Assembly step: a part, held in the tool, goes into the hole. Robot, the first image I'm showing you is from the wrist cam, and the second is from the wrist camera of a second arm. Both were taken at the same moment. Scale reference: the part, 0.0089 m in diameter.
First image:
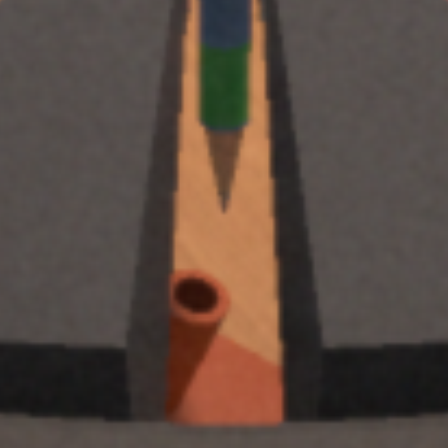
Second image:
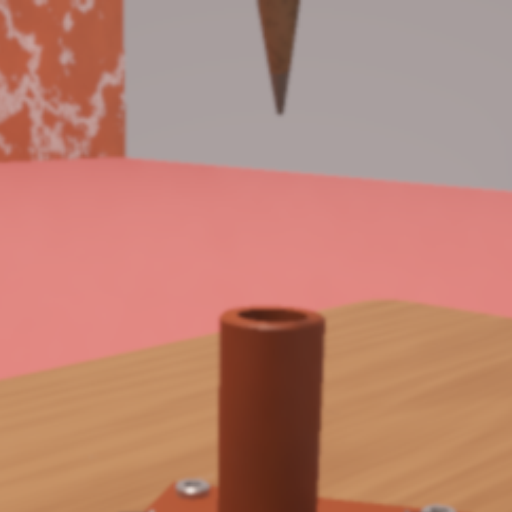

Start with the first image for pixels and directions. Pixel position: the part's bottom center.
(224, 211)

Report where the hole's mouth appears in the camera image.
(196, 295)

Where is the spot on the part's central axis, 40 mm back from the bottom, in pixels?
(224, 23)

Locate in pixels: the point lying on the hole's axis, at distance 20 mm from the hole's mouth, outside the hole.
(224, 232)

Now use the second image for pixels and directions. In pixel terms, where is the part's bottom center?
(280, 113)

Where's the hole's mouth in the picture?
(272, 315)

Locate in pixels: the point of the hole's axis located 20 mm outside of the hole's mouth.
(276, 158)

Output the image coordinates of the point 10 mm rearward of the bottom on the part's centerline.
(278, 29)

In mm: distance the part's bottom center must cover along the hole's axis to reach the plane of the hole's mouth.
25 mm

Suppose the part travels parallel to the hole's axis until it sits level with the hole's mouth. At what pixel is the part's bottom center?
(274, 317)

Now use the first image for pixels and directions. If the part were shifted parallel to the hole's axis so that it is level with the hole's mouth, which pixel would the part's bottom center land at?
(188, 293)

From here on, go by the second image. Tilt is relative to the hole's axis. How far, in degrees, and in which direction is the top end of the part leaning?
2° to the left

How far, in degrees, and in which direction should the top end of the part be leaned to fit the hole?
2° to the right

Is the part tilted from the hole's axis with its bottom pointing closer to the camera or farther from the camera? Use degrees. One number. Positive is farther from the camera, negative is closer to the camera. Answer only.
17

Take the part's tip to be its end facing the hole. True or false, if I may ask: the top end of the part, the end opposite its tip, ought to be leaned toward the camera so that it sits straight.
False

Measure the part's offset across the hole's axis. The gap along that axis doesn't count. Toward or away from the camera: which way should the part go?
Away from the camera
